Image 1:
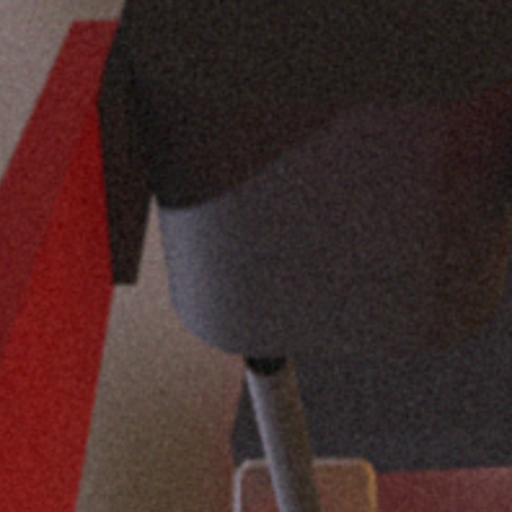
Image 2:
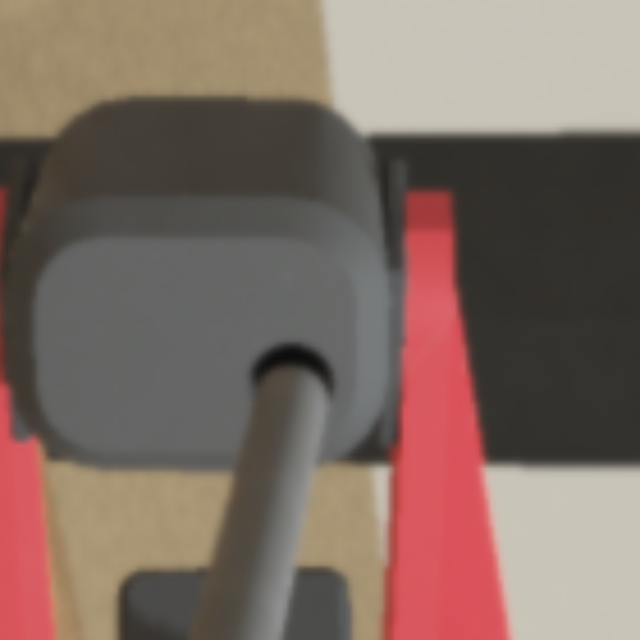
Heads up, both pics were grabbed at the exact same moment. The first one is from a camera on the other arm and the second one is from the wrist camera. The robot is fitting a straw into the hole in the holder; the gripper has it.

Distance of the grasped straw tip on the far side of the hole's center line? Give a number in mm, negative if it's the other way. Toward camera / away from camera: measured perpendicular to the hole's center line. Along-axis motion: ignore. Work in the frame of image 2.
-7

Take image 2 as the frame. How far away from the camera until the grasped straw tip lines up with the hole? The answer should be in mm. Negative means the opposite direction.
7

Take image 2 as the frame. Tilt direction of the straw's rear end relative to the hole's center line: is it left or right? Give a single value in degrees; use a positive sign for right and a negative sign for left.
-4
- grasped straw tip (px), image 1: (266, 356)
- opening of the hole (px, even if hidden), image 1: (254, 289)
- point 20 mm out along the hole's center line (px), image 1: (264, 403)
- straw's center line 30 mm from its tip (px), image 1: (297, 493)
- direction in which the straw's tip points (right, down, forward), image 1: [-0.07, -0.71, -0.70]
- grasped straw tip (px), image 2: (291, 401)
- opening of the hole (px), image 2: (291, 384)
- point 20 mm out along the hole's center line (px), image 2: (290, 480)
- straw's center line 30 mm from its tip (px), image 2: (249, 578)
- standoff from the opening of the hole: 23 mm
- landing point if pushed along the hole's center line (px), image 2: (292, 299)
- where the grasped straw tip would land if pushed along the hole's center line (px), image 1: (256, 225)
